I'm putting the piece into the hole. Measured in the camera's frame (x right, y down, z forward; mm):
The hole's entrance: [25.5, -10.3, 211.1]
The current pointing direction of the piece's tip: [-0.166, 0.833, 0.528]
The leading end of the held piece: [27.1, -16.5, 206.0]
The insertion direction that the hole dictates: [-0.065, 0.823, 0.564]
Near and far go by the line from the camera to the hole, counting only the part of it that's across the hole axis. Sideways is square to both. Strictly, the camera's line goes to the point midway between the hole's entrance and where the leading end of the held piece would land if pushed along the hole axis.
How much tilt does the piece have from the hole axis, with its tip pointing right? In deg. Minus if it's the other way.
-5.4
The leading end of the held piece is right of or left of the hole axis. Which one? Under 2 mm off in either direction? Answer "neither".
neither
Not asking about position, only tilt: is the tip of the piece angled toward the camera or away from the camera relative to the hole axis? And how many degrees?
Toward, 3.0°
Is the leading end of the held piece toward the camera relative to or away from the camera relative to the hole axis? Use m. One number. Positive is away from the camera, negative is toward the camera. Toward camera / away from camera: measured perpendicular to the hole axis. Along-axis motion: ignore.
-0.0005
